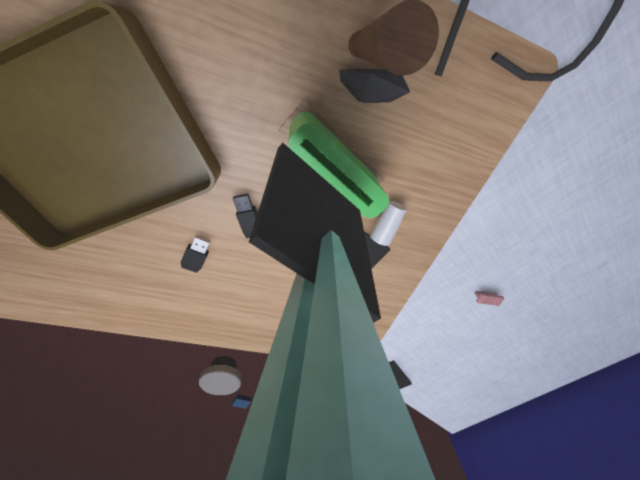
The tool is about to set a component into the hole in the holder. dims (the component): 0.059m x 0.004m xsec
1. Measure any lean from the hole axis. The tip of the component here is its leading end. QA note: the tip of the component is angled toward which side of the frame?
Right

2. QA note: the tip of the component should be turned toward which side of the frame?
Left

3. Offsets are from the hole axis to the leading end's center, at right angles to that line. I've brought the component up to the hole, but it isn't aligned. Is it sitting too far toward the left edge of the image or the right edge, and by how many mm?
The left edge, 10.8 mm

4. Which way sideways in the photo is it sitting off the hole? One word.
left

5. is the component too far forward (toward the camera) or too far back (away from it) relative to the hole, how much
too far forward, 7.0 mm

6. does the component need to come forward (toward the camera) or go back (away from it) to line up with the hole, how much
back, 7.0 mm

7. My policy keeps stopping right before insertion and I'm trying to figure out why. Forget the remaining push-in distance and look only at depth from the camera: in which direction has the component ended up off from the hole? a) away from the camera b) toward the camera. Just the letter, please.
b

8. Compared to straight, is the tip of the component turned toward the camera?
Yes

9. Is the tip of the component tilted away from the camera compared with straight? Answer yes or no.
no

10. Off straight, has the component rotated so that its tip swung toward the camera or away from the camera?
Toward the camera
